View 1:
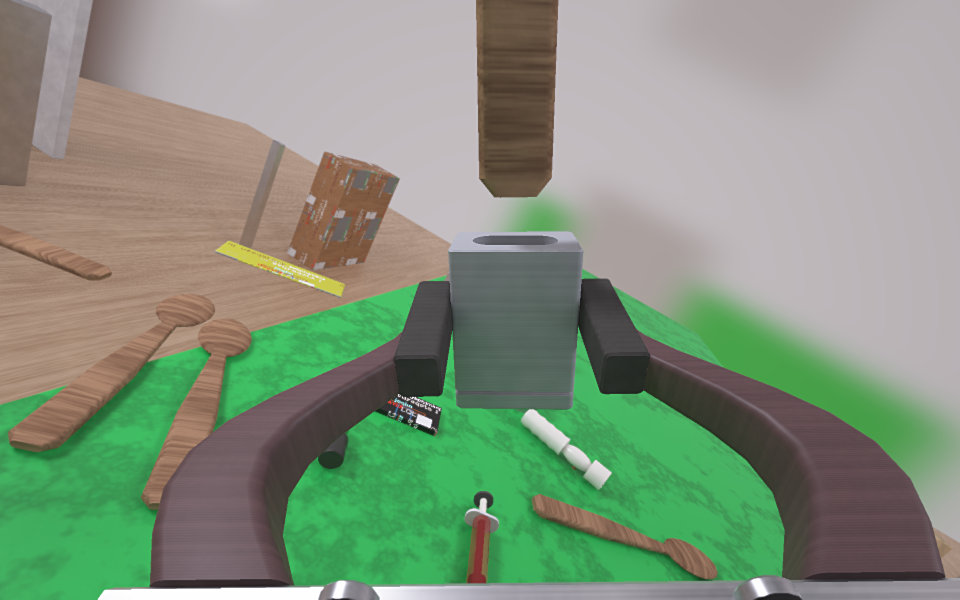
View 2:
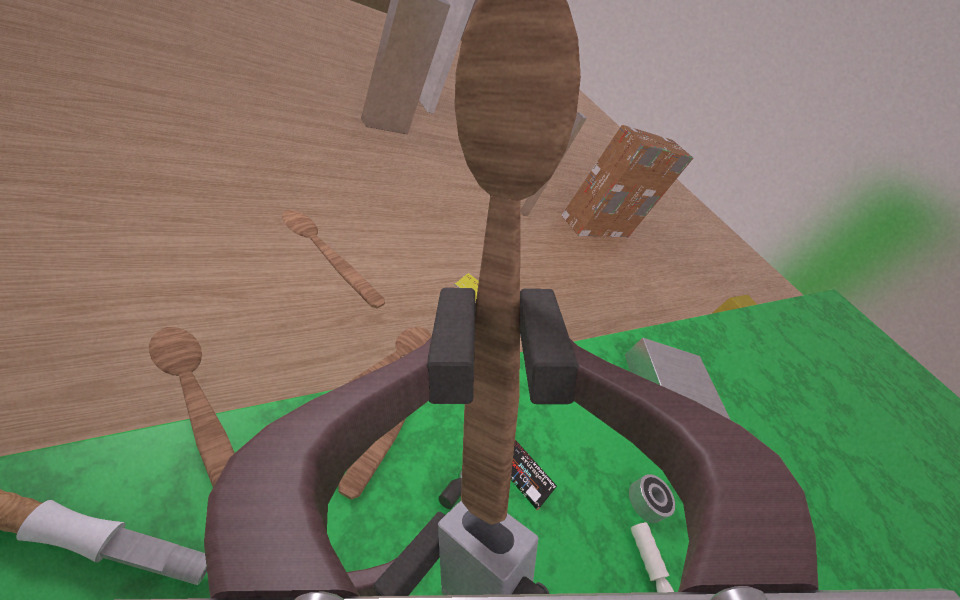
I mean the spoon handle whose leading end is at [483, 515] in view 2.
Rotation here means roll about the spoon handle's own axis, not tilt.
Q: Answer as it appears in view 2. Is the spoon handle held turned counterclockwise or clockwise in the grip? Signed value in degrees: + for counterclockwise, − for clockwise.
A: -31.4
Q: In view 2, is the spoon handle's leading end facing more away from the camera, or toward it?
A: away
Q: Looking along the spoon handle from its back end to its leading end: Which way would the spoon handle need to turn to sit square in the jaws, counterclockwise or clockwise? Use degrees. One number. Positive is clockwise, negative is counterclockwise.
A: -31.4
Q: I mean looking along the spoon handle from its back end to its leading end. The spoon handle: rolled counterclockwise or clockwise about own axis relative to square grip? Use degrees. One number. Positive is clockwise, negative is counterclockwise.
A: +31.4
